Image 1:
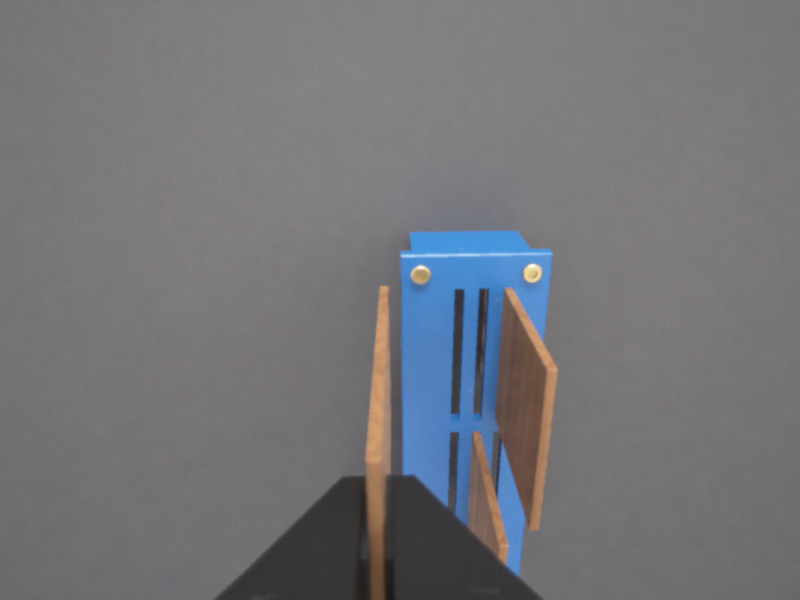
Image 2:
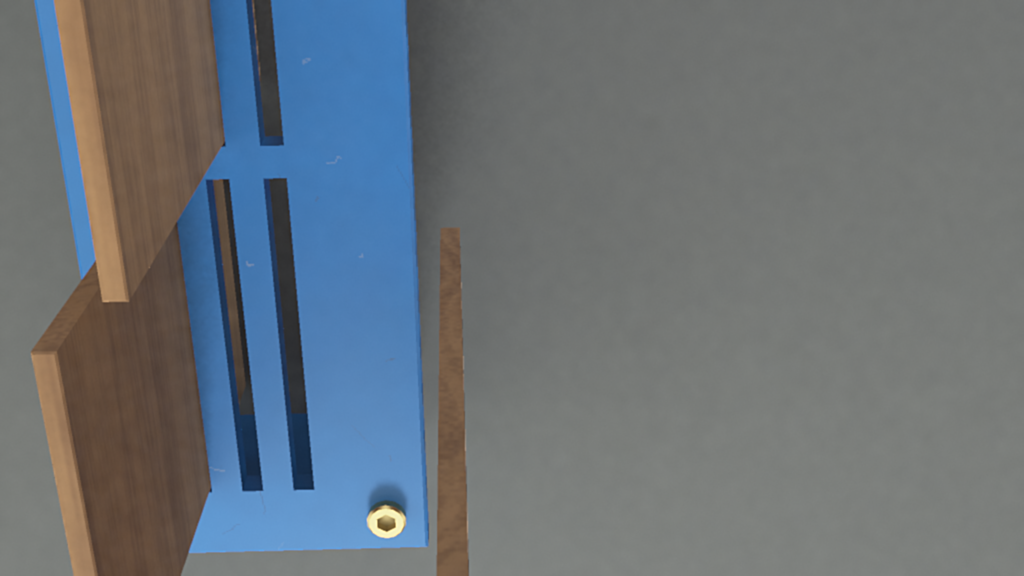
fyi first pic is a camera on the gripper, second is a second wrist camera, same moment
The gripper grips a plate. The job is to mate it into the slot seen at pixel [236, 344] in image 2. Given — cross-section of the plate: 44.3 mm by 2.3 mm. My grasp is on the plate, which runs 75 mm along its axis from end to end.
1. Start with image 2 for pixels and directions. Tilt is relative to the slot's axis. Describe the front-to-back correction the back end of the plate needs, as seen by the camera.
Leaning toward the camera
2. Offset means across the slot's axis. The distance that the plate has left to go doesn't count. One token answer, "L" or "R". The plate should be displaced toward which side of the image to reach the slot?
L
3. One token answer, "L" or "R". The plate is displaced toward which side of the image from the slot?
R
